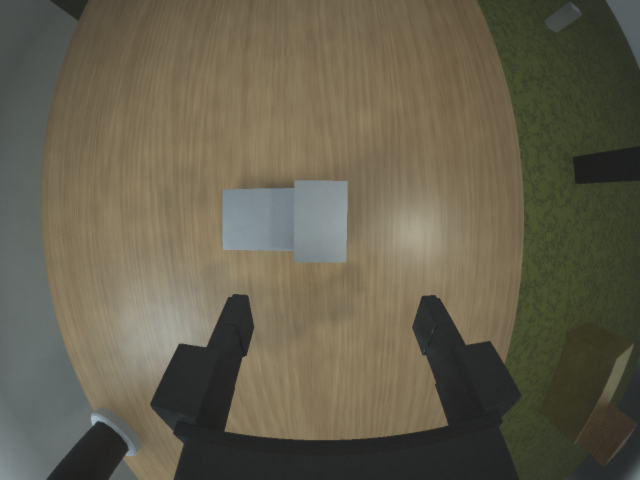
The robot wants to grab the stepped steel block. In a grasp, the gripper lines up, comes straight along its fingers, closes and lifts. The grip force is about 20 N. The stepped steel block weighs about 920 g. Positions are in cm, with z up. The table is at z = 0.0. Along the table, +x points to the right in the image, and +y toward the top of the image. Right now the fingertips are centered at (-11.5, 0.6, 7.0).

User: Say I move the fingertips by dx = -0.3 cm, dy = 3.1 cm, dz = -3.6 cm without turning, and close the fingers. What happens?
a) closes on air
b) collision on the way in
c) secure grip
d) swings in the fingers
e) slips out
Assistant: c
